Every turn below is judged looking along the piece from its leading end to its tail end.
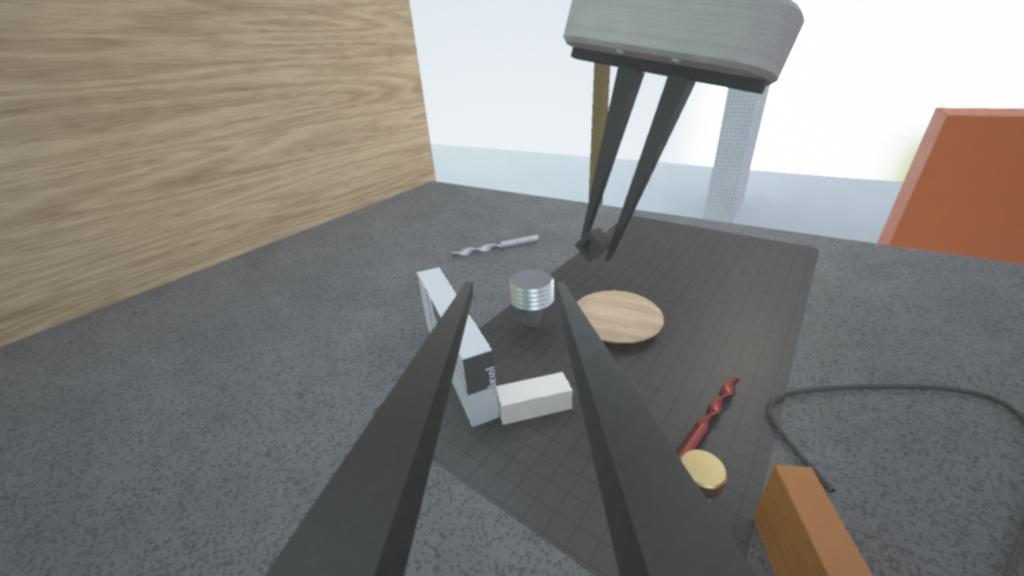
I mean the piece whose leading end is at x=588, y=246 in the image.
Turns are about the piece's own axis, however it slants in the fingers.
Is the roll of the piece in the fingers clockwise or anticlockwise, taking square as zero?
Clockwise
